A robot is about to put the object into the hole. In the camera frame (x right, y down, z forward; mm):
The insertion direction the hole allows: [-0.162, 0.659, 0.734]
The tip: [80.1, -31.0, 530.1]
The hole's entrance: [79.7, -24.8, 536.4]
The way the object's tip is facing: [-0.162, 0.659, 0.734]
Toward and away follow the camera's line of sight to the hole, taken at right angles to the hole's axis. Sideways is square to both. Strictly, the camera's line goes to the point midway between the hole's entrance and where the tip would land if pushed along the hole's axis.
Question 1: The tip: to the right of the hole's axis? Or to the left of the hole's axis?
left
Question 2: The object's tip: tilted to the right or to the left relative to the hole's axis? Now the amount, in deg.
0°
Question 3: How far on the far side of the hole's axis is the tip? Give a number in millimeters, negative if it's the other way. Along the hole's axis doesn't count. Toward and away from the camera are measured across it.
0.1
